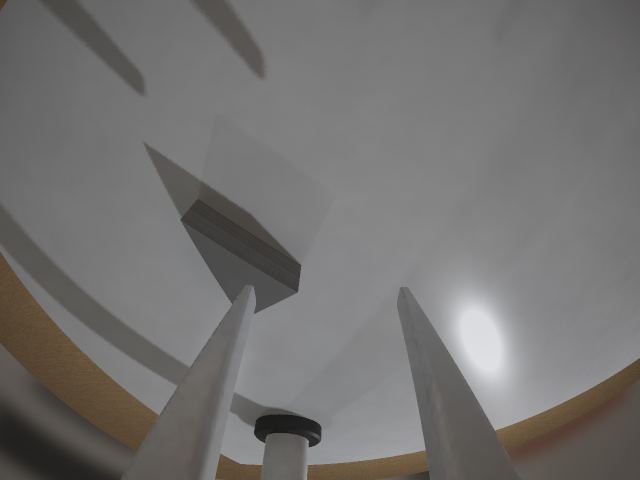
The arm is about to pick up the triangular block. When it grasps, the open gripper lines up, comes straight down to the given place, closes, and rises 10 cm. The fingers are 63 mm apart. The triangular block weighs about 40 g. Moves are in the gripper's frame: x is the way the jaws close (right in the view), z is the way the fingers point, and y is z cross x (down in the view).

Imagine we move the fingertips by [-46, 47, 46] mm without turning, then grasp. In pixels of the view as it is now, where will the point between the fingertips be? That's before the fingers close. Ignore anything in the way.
[257, 297]

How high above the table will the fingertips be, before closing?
13 mm

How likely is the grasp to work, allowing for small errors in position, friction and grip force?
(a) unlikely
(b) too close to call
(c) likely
b
